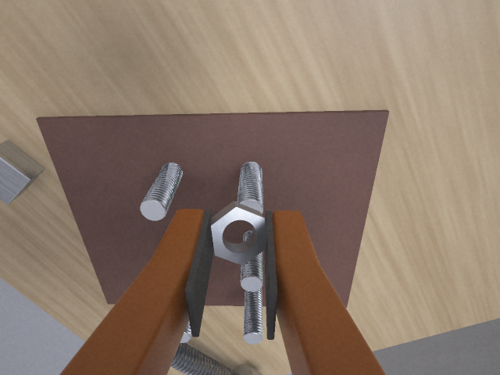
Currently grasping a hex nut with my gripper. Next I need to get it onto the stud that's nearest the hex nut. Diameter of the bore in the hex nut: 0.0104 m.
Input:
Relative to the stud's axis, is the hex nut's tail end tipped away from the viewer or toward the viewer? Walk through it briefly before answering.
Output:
Leading end at (236, 228)
10 mm back along its center line: (240, 238)
If it were straight, that would be at (234, 249)
The difference has a component of 9.3 px toward the viewer
At about 2.6 px/mm, that's 9.3 / 2.6 = 3.6 mm
Its tail end leans asin(3.6 / 10) = 21° that way, so its leading end points away from the viewer
Answer: toward
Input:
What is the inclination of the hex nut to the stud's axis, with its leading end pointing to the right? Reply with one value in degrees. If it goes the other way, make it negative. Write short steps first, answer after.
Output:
Leading end at (236, 228)
10 mm back along its center line: (240, 238)
If it were straight, that would be at (234, 249)
The difference has a component of 4.7 px to the right
At about 3.4 px/mm, that's 4.7 / 3.4 = 1.4 mm
Its tail end leans asin(1.4 / 10) = 8° that way, so its leading end points to the left
Answer: -8
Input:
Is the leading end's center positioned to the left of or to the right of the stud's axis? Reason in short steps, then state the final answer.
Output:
Leading end at (236, 228), stud at (249, 210)
Gap along the axis ≈ 13.7 mm
Pushed straight on, it lands at (238, 204)
Its miss has a component of 11.3 px to the left
Scale that way ≈ 2.75 px/mm
Offset = 11.3 / 2.75 = 4.1 mm
Answer: left
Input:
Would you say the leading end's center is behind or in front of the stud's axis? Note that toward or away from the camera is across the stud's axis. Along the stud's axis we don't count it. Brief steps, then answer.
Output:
Leading end at (236, 228), stud at (249, 210)
Gap along the axis ≈ 13.7 mm
Pushed straight on, it lands at (238, 204)
Its miss has a component of 5.2 px toward the viewer
Scale that way ≈ 2.27 px/mm
Offset = 5.2 / 2.27 = 2.3 mm
Answer: in front
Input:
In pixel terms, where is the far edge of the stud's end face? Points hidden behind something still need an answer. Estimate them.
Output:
(249, 221)
